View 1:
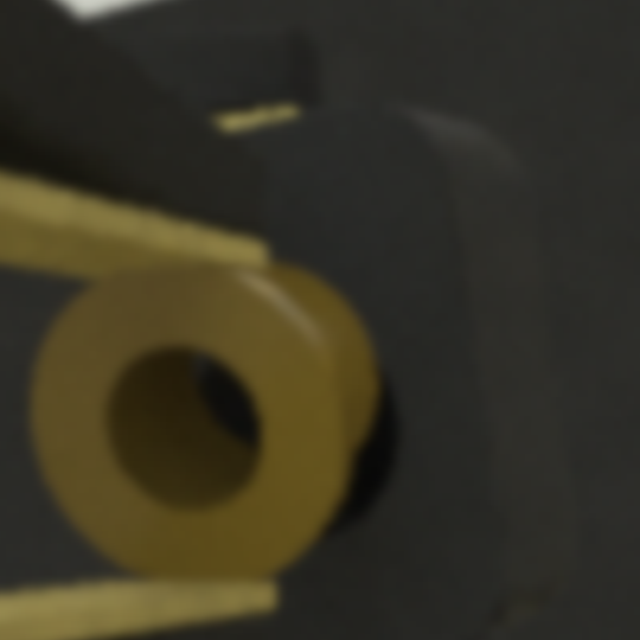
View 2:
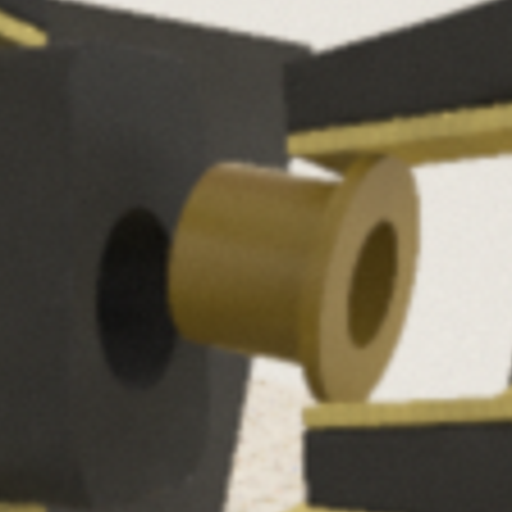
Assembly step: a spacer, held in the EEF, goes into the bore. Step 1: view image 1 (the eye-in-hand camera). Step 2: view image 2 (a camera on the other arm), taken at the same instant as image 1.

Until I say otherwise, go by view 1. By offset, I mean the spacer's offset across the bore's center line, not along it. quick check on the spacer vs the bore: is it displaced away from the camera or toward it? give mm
toward the camera, 2 mm
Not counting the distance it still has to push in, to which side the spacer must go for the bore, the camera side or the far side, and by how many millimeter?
To the far side, 2 mm.
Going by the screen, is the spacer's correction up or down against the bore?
The correction is down on the screen.
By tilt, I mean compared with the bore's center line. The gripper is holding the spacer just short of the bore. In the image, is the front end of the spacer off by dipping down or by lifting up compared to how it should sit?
up
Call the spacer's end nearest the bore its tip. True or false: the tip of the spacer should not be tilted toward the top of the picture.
True
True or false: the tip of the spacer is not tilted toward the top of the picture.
False
